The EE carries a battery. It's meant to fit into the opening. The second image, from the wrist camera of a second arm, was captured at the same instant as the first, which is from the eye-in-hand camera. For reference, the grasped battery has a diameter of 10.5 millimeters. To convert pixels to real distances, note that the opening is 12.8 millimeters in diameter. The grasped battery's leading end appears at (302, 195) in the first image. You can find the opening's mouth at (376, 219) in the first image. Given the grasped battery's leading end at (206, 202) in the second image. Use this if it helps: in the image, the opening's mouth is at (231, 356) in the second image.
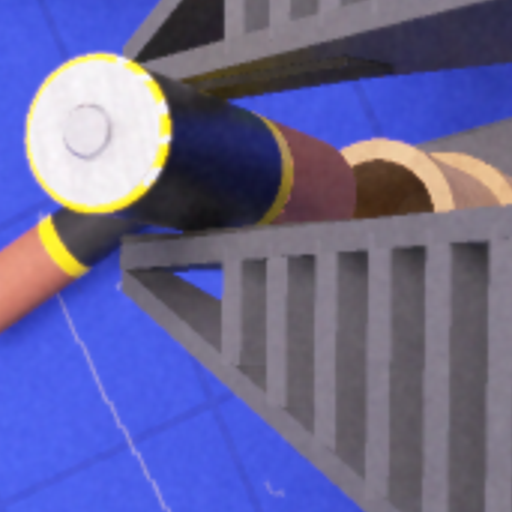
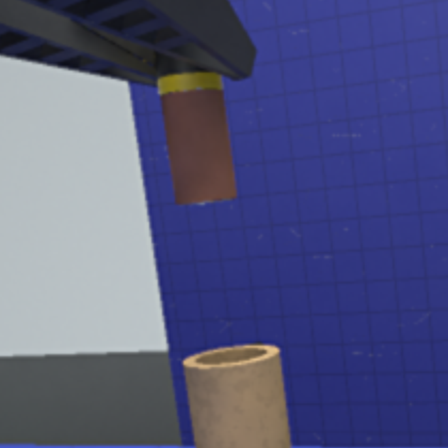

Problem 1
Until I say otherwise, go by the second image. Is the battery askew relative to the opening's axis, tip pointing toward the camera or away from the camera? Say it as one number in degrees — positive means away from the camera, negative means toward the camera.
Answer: 0
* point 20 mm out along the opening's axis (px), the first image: (318, 202)
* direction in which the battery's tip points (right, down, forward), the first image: [0.35, -0.04, 0.94]
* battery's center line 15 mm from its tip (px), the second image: (194, 112)
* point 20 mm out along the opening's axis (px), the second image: (216, 243)
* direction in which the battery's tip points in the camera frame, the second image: [0.10, 0.98, 0.19]
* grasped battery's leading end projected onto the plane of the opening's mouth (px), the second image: (227, 357)
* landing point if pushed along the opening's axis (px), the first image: (383, 219)
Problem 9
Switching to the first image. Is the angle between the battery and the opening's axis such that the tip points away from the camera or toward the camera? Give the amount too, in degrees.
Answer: 0°
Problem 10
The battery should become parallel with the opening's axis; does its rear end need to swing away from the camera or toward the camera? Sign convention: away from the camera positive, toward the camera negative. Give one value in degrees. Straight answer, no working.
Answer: 0
